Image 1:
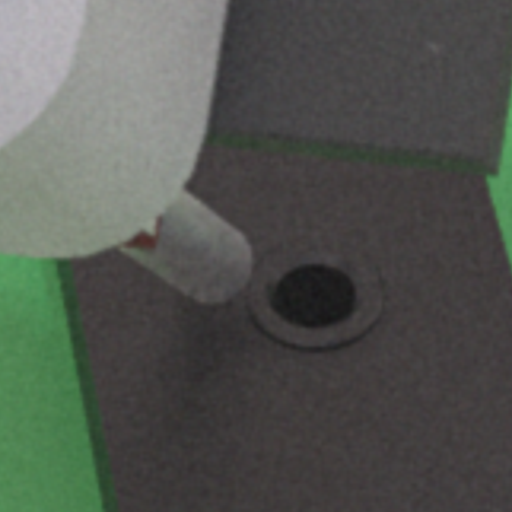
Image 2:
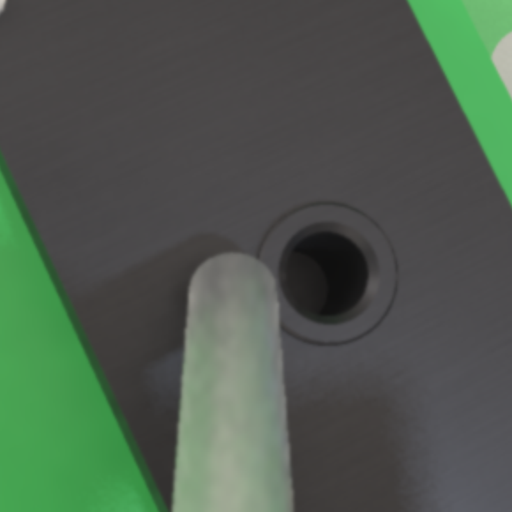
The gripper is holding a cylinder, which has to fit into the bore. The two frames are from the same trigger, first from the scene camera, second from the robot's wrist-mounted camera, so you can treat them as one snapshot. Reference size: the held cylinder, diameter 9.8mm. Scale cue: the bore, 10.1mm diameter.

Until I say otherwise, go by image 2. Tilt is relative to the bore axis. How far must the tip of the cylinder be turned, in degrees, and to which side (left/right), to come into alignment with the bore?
7 degrees, left
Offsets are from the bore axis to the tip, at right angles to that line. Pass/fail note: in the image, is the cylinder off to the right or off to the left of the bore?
Off to the left
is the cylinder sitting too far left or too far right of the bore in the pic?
too far left
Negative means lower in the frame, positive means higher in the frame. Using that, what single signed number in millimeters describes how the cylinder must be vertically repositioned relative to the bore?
+2.8 mm
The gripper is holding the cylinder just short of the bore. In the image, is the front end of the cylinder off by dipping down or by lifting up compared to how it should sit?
up
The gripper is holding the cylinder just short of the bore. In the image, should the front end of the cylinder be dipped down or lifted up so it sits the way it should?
down
